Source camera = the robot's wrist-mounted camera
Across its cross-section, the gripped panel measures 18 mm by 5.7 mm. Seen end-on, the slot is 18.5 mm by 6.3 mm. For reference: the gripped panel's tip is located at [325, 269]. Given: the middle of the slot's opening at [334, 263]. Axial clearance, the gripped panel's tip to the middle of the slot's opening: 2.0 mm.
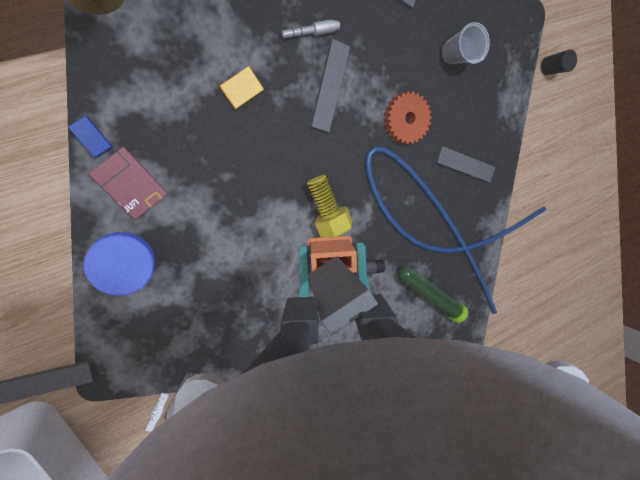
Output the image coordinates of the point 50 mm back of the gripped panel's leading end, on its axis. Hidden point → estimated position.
[337, 291]
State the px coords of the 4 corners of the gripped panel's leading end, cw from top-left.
[307, 274], [336, 255], [342, 264], [313, 283]
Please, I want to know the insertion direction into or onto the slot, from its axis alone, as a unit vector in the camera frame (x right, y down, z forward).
[-0.03, -0.19, 0.98]
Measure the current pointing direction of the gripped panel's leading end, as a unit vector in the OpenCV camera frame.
[-0.08, -0.09, 0.99]
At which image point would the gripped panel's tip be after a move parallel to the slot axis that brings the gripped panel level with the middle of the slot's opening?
[325, 268]
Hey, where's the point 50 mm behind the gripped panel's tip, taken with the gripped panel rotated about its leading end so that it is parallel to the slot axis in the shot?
[331, 304]
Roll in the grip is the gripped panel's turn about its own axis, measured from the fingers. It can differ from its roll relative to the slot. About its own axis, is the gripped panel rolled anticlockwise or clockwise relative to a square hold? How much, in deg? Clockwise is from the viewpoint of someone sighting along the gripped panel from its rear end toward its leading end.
anticlockwise, 31°
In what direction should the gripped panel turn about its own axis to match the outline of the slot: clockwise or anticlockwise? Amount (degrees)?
clockwise, 30°
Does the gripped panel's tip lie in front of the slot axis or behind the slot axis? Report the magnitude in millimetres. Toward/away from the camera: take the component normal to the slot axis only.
behind, 1.8 mm
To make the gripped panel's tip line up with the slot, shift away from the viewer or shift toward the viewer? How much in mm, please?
toward, 1.8 mm
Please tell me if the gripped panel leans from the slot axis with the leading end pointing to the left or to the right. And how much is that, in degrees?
left, 4°
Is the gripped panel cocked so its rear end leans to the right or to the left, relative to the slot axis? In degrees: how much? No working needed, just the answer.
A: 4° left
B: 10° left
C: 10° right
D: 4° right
D
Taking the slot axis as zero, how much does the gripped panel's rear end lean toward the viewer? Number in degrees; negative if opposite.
5
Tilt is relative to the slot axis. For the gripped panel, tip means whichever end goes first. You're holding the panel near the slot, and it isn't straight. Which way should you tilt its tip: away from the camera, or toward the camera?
toward
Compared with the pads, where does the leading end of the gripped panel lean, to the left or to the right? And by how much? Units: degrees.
left, 4°
